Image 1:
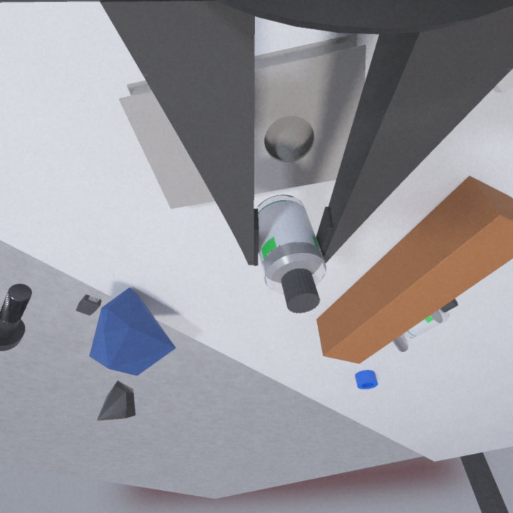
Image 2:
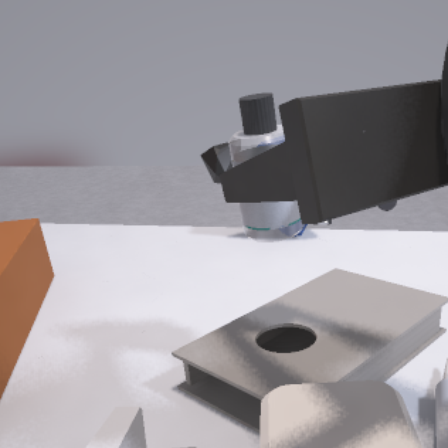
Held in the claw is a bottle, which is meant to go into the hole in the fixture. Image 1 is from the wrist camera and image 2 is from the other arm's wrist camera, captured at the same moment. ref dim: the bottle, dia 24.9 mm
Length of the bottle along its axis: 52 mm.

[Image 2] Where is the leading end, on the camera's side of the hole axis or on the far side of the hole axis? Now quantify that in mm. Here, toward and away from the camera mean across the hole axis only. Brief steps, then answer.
Image 2: leading end at x=274, y=232, hole at x=285, y=337
Image 1: leading end at x=278, y=213, hole at x=289, y=140
Let g be the gap along the axis, d the offset away from image 2's camera, and s the offset to the right in image 2
s ≈ -2.4 mm
In image 2 it looks 43.6 mm out along the axis: 0.88 g + 0.48 d = 43.6
In image 1 it looks -11.5 mm across the axis (right is positive): -0.77 d - 0.63 s = -11.5
Solving: g = 40.3 mm, d = 16.9 mm
Final answer: 16.9 mm to the far side
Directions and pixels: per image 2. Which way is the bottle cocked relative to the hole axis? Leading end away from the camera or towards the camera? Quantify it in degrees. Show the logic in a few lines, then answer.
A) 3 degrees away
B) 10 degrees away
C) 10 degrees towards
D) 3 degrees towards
If it were straight, the bottle would be seen about 72° from end-on
It's seen about 69° from end-on
Its back end leans 72 - 69 = 3° towards the camera, so its leading end points away from the camera
Final answer: A
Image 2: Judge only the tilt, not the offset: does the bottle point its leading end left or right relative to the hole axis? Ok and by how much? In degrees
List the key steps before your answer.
Leading end at x=274, y=232
50 mm back along its center line: x=256, y=101
If it were straight, that would be at x=267, y=99
The difference has a component of 11.4 px left
At about 2.75 px/mm, that's 11.4 / 2.75 = 4.1 mm
Its back end leans asin(4.1 / 50) = 5° that way, so its leading end points right
Final answer: 5 degrees right
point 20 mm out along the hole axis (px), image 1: x=293, y=161
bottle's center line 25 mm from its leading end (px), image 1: x=289, y=251
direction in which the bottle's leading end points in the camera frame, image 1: [-0.14, -0.72, 0.68]
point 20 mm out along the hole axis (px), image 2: x=283, y=294
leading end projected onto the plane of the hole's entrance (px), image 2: x=279, y=319
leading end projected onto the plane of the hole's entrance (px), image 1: x=272, y=165
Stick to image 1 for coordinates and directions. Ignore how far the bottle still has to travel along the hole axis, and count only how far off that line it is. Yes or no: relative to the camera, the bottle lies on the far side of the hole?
Yes
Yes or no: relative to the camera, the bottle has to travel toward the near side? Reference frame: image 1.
Yes
